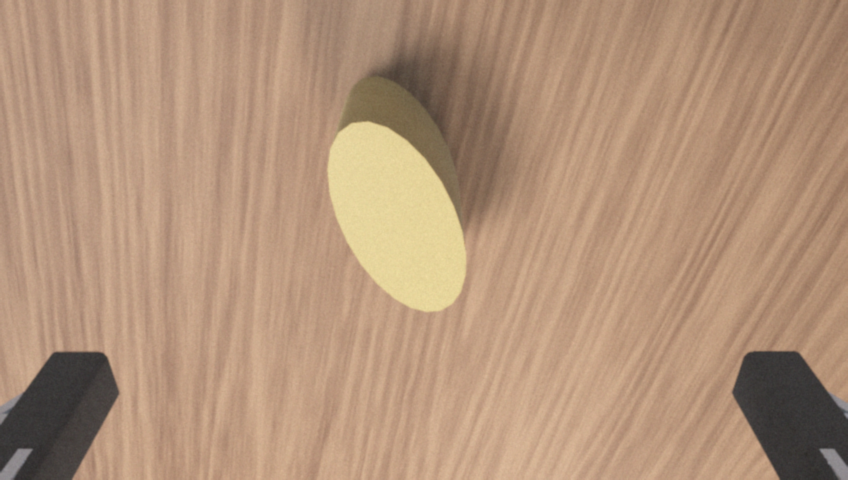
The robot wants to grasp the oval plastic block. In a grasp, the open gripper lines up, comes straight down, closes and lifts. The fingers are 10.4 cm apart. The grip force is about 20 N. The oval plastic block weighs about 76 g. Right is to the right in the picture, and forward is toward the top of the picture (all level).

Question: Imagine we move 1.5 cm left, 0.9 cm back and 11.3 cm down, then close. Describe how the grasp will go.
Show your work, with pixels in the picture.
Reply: Open fingertips: [217, 151] and [540, 150]
Their height above the table: 2.4 cm
Way in: clear.
The fingers overlap it by 1.8 cm from their tips.
Width at the pads: 3.4 cm
Once gripped, the pads press on it about 15° from head-on.
Weight: about 76 g
Center of mass: [401, 193], 1.7 cm horizontally from the middle of where it's gripped
The pads can hold that.
Answer: It's held firmly, and lifts cleanly.
